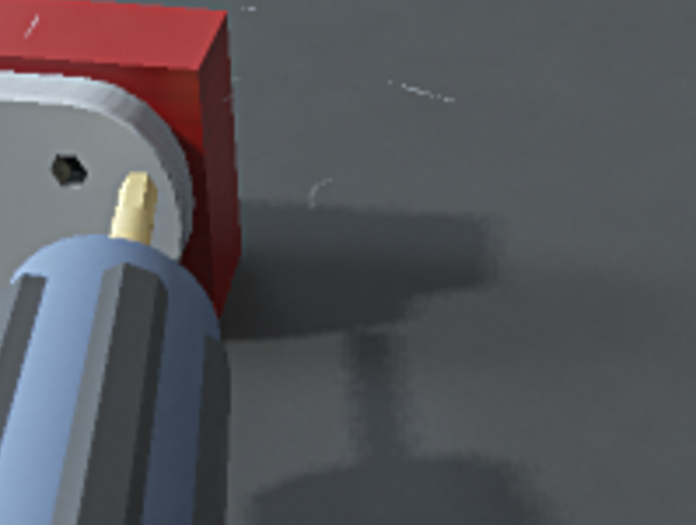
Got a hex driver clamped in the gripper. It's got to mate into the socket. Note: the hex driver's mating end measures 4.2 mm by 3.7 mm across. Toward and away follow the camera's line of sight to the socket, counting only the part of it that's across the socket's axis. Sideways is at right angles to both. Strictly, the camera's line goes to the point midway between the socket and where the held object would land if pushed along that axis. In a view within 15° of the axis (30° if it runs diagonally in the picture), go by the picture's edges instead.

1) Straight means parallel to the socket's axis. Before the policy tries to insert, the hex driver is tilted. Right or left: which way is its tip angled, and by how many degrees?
Left, 6 degrees

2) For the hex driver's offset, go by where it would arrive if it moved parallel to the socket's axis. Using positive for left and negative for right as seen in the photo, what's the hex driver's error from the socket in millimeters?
-8 mm
